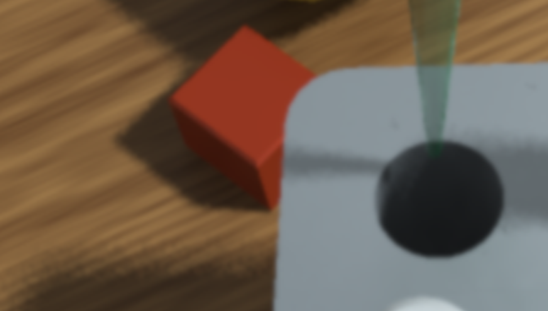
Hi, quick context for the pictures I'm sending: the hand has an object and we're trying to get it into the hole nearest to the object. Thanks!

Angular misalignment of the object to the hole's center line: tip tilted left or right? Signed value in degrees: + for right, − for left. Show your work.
Tip at (433, 152)
20 mm back along its center line: (434, 58)
If it were straight, that would be at (424, 59)
The difference has a component of 9.3 px right
At about 9.88 px/mm, that's 9.3 / 9.88 = 0.9 mm
Its back end leans asin(0.9 / 20) = 3° that way, so its tip points left
Answer: -3
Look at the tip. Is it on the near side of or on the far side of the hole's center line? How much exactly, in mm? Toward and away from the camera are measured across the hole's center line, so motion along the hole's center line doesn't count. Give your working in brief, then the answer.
Tip at (433, 152), hole at (439, 198)
Gap along the axis ≈ 4.4 mm
Pushed straight in, it lands at (435, 170)
Its miss has a component of 28.0 px to the far side
Scale that way ≈ 7.86 px/mm
Offset = 28.0 / 7.86 = 3.6 mm
Answer: 3.6 mm to the far side
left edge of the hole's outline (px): (374, 204)
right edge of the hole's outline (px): (503, 191)
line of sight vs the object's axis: 28°
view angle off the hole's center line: 26°
